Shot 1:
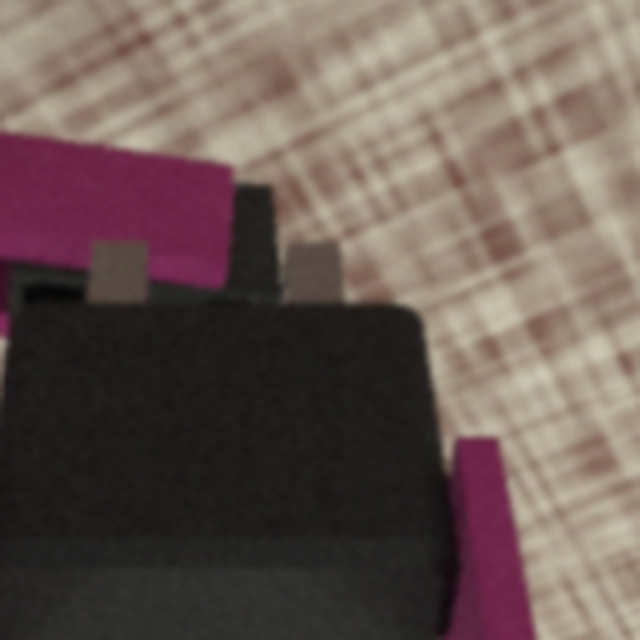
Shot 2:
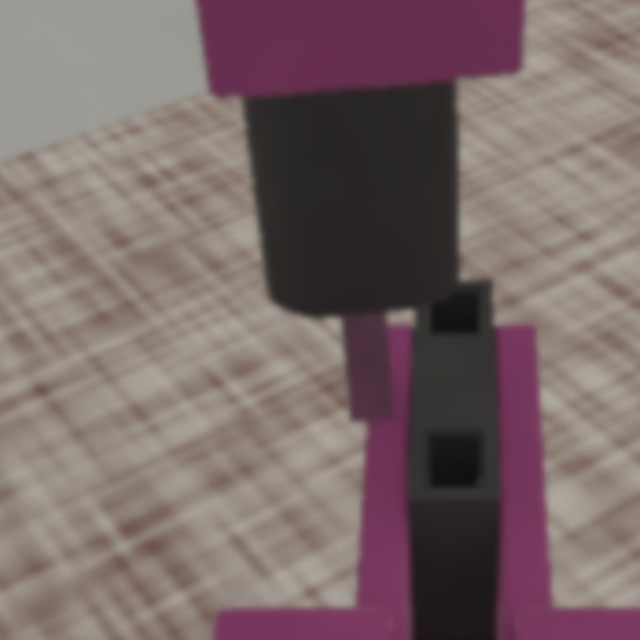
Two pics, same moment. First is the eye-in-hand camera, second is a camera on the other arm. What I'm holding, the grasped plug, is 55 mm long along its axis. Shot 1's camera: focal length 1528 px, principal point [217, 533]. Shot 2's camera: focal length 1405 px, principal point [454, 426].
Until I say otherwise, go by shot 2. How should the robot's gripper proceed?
Twist the grasped plug 8 degrees clockwise, as seen from its back end. Move the grasped plug 9.1 mm right and 7.8 mm to the near side. Then guide it straight in.
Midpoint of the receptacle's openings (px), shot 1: [145, 309]
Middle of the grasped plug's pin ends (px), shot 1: [216, 254]
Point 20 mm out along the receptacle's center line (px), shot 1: [144, 423]
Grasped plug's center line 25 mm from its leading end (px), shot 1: [216, 396]
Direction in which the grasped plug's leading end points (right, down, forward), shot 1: [0.00, -0.72, 0.70]
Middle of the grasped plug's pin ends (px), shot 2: [359, 327]
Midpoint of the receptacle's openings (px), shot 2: [454, 379]
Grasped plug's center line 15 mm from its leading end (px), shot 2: [349, 200]
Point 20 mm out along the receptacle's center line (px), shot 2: [454, 199]
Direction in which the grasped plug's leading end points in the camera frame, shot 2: [0.01, 0.73, 0.69]
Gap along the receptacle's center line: 0.6 mm
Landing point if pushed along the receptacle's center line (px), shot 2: [359, 332]
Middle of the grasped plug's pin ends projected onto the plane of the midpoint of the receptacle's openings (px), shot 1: [216, 251]

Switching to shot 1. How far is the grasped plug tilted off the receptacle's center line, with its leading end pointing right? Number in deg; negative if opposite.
2
